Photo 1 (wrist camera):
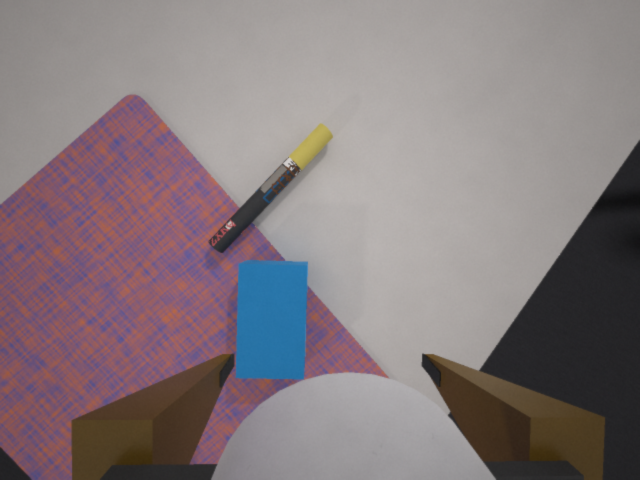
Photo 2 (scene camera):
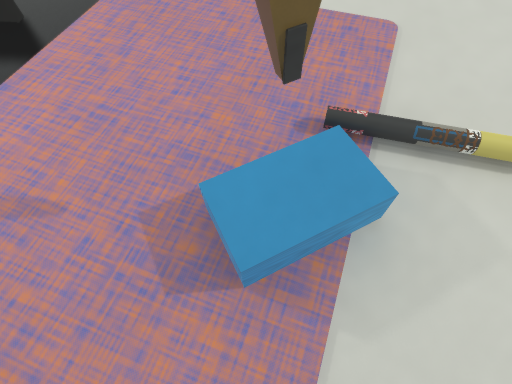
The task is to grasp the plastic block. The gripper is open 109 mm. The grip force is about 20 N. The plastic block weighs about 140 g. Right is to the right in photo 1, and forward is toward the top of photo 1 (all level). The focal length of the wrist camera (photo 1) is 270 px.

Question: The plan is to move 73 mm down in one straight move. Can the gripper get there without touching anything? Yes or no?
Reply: No

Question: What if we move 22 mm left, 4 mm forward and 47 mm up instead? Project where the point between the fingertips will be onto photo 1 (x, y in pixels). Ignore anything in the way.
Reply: (280, 405)

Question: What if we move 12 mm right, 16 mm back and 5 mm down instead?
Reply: (348, 380)
